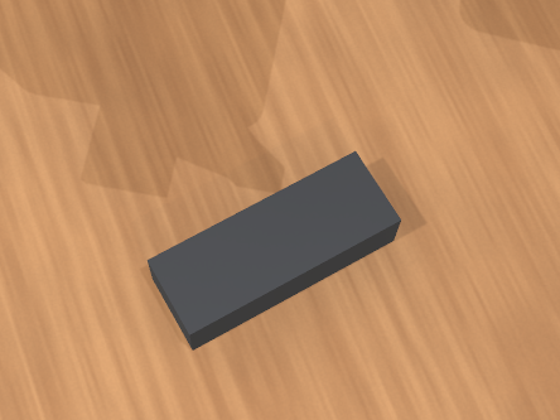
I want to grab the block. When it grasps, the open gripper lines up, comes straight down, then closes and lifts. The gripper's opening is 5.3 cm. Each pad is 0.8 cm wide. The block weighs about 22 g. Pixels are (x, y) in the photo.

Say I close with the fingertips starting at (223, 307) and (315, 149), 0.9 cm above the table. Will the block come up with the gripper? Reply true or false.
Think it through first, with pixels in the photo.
Way in: a finger hits the block at (205, 294).
Answer: false
